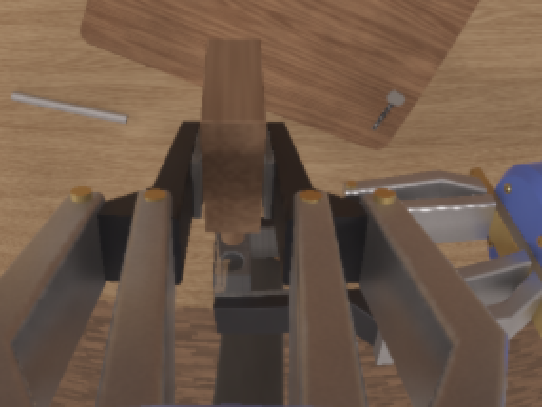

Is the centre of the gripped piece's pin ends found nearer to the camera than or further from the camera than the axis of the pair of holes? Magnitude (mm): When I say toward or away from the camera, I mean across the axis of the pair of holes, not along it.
Nearer, 2.2 mm
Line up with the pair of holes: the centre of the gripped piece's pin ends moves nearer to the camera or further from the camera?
Further
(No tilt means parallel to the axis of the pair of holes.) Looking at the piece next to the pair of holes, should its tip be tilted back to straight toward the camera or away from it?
Its tip should be tilted back toward the camera.
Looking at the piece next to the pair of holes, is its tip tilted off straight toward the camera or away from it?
Its tip is tilted off away from the camera.
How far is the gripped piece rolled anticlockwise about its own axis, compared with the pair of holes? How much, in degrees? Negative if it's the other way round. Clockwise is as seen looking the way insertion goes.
0
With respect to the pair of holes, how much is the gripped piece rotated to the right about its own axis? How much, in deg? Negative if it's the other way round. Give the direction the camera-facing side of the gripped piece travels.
0
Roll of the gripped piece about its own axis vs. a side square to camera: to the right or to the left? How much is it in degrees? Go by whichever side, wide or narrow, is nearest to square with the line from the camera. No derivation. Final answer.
0 deg
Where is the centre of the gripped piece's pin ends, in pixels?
[232, 215]
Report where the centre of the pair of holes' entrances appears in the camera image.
[232, 242]
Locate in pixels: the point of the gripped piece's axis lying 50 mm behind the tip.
[233, 103]
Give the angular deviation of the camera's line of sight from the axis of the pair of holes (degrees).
45 deg
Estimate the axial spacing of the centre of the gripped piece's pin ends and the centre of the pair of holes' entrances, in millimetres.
15.7 mm
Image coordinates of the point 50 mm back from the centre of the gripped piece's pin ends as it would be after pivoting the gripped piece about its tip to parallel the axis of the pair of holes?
[233, 88]
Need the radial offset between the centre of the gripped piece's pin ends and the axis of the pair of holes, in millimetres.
2.2 mm
